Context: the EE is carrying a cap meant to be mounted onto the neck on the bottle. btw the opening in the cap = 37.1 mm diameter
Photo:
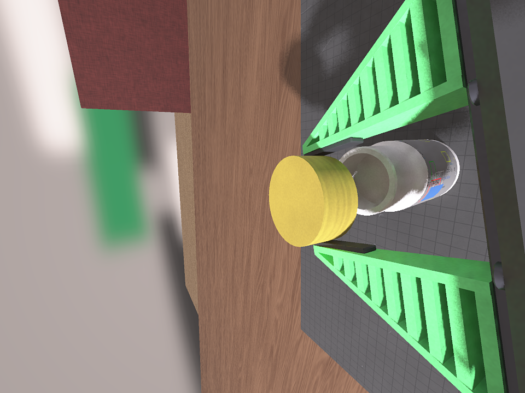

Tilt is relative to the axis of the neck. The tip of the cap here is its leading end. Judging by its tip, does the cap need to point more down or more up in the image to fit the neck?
up
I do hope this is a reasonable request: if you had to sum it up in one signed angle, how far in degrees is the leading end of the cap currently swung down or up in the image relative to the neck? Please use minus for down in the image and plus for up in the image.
-5°
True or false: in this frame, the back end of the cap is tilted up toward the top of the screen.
True
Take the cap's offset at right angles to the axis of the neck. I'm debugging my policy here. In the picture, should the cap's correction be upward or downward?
Upward
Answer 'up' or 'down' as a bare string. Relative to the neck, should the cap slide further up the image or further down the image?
up
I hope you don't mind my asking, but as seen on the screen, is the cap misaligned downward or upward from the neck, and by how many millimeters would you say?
Downward, 4.2 mm
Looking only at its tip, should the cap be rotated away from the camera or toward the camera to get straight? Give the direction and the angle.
Away from the camera, 3°
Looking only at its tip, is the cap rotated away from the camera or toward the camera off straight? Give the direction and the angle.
Toward the camera, 3°
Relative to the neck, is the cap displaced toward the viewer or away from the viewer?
Away from the viewer
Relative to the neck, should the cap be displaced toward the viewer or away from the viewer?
Toward the viewer
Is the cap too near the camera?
No
